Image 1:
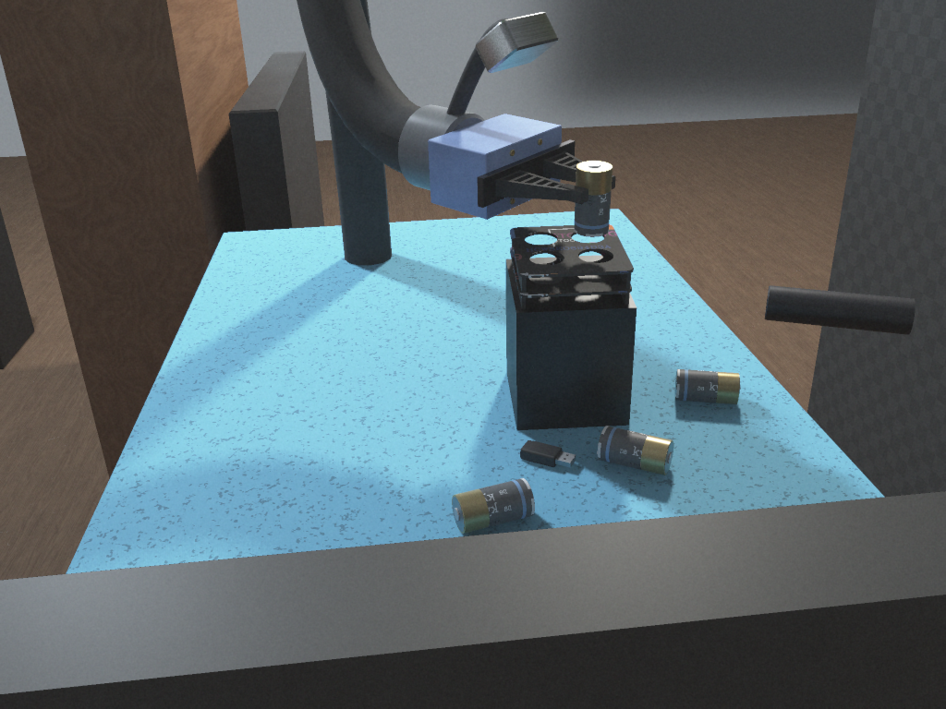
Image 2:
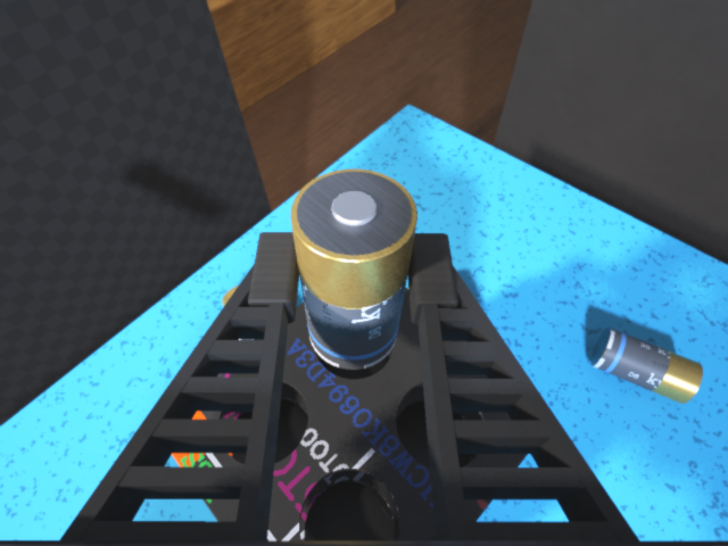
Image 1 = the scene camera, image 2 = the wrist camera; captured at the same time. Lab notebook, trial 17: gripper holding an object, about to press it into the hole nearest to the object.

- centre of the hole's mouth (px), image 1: [595, 255]
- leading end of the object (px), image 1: [591, 230]
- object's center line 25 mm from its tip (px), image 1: [592, 199]
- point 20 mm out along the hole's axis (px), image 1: [597, 231]
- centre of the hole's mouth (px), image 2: [354, 341]
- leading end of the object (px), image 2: [353, 328]
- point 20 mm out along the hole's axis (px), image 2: [354, 310]
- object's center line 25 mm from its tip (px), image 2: [353, 280]
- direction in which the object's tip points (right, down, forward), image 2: [-0.01, 0.59, 0.81]
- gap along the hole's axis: 18.9 mm
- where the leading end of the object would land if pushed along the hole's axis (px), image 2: [353, 356]
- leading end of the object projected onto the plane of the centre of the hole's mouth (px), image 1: [590, 253]

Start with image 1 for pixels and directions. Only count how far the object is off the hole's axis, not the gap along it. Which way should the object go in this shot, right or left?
It should go right.

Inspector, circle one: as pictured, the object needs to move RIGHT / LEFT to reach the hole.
Right

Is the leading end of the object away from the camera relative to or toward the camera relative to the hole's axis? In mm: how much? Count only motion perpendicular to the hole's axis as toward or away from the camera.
3.2 mm away

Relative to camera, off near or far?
Far
